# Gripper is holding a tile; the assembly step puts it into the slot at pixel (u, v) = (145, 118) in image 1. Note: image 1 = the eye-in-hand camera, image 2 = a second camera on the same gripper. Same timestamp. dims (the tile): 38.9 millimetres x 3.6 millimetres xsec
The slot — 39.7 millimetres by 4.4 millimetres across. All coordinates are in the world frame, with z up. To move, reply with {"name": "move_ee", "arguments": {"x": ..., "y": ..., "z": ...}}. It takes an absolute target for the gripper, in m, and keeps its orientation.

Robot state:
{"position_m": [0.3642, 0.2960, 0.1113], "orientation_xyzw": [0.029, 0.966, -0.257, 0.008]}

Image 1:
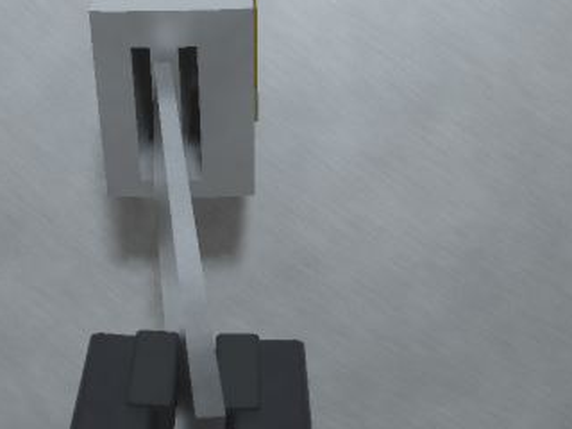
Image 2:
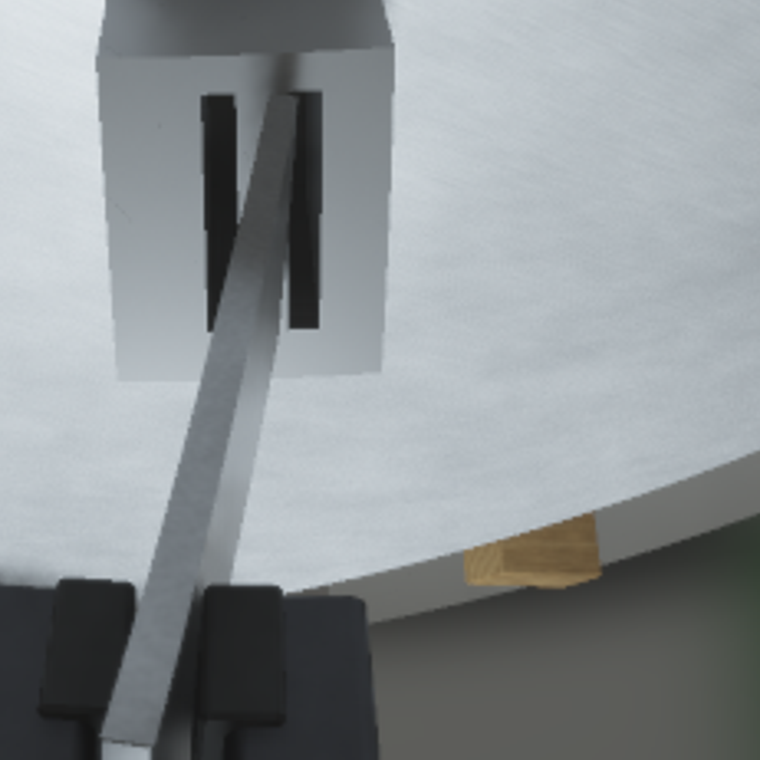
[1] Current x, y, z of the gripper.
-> [0.3642, 0.2960, 0.1113]
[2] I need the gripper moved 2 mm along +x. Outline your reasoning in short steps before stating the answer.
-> Now at [0.3642, 0.2960, 0.1113]
Move by [0.0020, 0.0000, 0.0000]
x: 0.3642 + 0.0020 = 0.3662
y: 0.2960 + 0.0000 = 0.2960
z: 0.1113 + 0.0000 = 0.1113
Final answer: {"name": "move_ee", "arguments": {"x": 0.3662, "y": 0.2960, "z": 0.1113}}
